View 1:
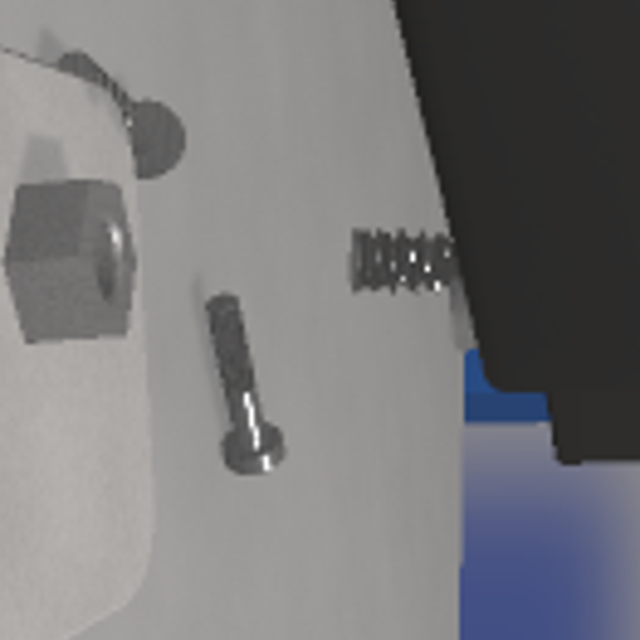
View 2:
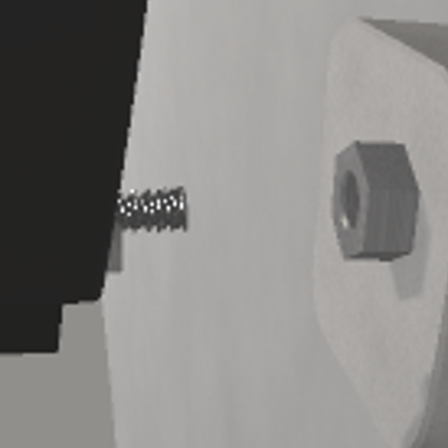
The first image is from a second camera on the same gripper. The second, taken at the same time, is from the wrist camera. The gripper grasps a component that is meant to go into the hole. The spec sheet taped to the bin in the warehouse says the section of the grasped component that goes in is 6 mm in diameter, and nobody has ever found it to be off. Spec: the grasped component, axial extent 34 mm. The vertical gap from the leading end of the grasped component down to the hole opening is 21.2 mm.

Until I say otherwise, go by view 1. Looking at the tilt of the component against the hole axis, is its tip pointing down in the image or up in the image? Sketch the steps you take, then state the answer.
Tip at (352,260)
10 mm back along its center line: (469,263)
If it were straight, that would be at (469,254)
The difference has a component of 8.9 px down in the image
At about 11.6 px/mm, that's 8.9 / 11.6 = 0.8 mm
Its rear end leans asin(0.8 / 10) = 5° that way, so its tip points up in the image
Answer: up
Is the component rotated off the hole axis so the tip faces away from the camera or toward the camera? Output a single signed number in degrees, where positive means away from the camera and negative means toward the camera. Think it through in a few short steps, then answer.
If it were straight, the component would be seen about 80° from end-on
It's seen about 86° from end-on
Its rear end leans 86 - 80 = 6° away from the camera, so its tip points toward the camera
Answer: -6
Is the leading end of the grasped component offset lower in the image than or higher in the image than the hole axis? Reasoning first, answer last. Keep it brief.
Tip at (352,260), hole at (109,258)
Gap along the axis ≈ 21.2 mm
Pushed straight in, it lands at (116,275)
Its miss has a component of 16.9 px down in the image
Scale that way ≈ 11.23 px/mm
Offset = 16.9 / 11.23 = 1.5 mm
Answer: lower
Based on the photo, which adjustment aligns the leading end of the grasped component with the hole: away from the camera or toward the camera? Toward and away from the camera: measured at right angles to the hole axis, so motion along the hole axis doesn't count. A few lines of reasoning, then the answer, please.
View 1: tip at (352,260), hole at (109,258)
View 2: tip at (185,208), hole at (349,201)
Let g be the gap along the axis, d the offset away from view 1's camera, and s the offset downward in view 1
s ≈ 1.5 mm
In view 1 it looks 20.7 mm out along the axis: 0.95 g + 0.32 d = 20.7
In view 2 it looks 1.3 mm across the axis (down is positive): 0.96 d - 0.28 s = 1.3
Solving: g = 21.2 mm, d = 1.8 mm
Answer: toward
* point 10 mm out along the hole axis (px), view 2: (274,199)
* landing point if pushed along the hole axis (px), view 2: (344,211)
